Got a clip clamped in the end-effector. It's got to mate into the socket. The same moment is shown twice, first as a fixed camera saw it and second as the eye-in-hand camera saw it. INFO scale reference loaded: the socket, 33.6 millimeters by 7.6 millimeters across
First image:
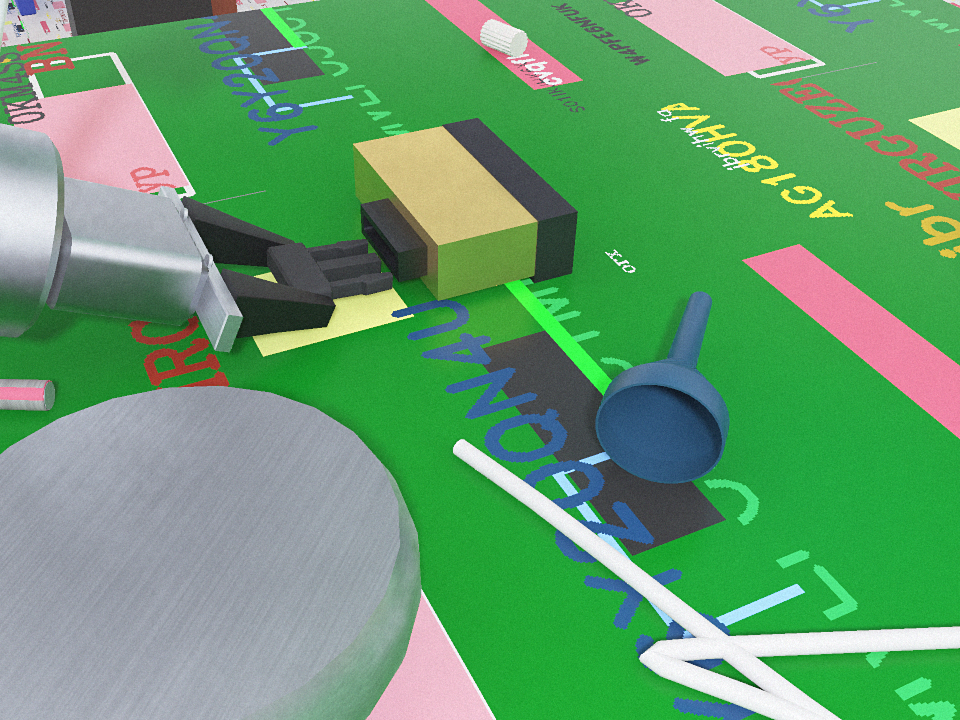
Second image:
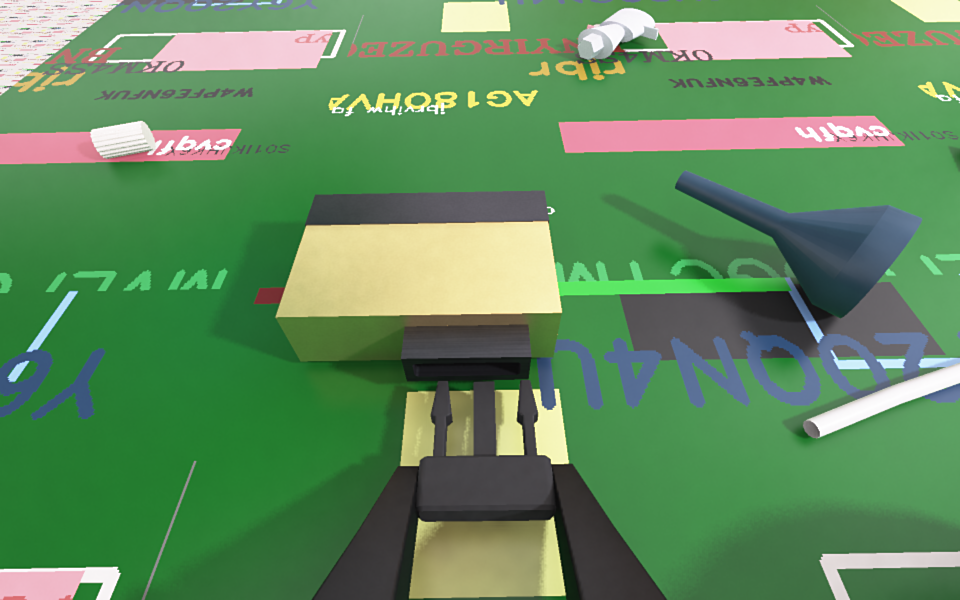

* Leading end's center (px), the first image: (378, 263)
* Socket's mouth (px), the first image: (379, 242)
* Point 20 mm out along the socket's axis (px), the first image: (331, 253)
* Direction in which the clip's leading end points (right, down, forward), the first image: [0.89, -0.19, 0.41]
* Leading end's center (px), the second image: (484, 386)
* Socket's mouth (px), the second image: (466, 369)
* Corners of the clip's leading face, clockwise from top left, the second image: (437, 381), (530, 379), (529, 391), (439, 392)
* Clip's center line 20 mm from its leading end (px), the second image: (484, 444)
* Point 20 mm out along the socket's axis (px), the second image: (466, 429)
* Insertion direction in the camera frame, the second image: [-0.01, -0.77, 0.64]
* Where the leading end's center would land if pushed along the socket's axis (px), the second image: (484, 379)
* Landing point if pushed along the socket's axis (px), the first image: (384, 261)
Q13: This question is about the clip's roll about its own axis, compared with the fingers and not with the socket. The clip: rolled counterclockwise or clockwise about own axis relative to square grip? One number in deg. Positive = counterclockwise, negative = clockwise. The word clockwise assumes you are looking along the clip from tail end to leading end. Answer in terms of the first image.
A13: 0
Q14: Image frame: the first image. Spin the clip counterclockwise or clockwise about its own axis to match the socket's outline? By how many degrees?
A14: 0°
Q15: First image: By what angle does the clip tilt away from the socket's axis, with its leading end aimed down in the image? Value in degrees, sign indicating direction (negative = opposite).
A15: 4
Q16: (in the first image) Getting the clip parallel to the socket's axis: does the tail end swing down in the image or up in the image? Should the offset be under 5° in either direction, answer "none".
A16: none
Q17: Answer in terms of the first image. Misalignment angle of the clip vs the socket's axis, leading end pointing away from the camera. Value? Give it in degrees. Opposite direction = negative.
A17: 3
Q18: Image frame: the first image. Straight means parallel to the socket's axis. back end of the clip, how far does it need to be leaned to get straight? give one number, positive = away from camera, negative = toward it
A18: +3°
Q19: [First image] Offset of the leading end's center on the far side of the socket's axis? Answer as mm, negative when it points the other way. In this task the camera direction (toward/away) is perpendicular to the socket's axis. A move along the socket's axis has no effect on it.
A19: -0.9
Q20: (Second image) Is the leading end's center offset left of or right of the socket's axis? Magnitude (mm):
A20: 5.4 mm right
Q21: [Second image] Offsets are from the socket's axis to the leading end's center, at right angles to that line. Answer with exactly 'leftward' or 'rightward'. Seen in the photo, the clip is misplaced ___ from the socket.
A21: rightward
